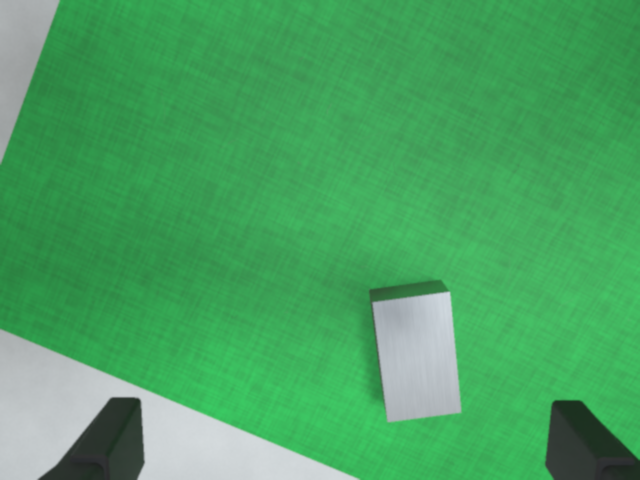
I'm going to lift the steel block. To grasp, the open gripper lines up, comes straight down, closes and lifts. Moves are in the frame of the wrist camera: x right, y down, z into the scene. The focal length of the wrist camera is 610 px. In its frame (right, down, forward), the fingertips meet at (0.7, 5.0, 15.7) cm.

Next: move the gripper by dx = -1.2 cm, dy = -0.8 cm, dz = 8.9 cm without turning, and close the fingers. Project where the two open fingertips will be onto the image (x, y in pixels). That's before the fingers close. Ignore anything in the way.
(176, 343) and (434, 345)

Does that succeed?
No
